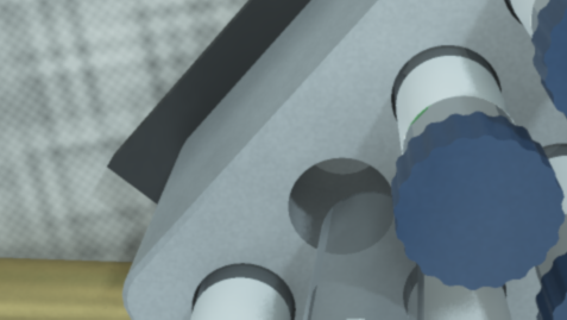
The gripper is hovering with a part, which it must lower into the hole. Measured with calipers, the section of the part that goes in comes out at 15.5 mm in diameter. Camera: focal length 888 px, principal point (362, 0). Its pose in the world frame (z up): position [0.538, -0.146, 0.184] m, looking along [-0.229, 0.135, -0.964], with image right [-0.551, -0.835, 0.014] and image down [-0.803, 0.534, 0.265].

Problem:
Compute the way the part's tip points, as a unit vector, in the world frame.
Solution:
[-0.03, -0.07, -1.00]

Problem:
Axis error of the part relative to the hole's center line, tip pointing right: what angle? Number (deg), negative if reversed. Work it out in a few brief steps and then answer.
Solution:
Tip at (372, 234)
10 mm back along its center line: (368, 272)
If it were straight, that would be at (374, 271)
The difference has a component of 5.3 px left
At about 7.12 px/mm, that's 5.3 / 7.12 = 0.7 mm
Its back end leans asin(0.7 / 10) = 4° that way, so its tip points right
So: +4

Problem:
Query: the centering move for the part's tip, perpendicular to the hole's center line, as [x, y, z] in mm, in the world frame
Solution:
[4.1, 2.9, 0.0]

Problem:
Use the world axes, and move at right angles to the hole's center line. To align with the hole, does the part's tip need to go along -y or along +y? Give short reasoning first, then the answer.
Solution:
Move right ≈ -4.6 mm, along [-0.54, -0.84, 0.00]
Move farther from the camera ≈ -1.9 mm, along [-0.84, 0.54, 0.00]
y: -4.6 × -0.84 + -1.9 × 0.54 = 2.8 mm
So: +y

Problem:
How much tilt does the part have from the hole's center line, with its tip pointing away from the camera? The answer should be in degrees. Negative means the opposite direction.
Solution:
-1

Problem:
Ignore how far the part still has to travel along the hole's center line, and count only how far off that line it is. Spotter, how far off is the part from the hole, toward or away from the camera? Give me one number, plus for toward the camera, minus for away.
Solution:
-1.9 mm

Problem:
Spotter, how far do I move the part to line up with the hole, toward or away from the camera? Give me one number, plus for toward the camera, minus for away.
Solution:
+1.9 mm

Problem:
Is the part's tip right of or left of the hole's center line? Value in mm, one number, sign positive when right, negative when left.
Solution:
+4.6

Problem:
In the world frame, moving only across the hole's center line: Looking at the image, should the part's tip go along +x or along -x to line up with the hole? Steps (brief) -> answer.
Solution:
Move right ≈ -4.6 mm, along [-0.54, -0.84, 0.00]
Move farther from the camera ≈ -1.9 mm, along [-0.84, 0.54, 0.00]
x: -4.6 × -0.54 + -1.9 × -0.84 = 4.1 mm
So: +x
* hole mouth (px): (341, 206)
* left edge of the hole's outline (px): (288, 207)
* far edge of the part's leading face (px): (372, 274)
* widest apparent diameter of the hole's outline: 107 px
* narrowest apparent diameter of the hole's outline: 96 px

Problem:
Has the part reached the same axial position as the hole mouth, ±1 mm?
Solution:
no
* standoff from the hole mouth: 5.3 mm
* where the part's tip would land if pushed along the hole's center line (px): (371, 217)
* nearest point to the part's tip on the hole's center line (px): (341, 224)
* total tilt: 4 degrees
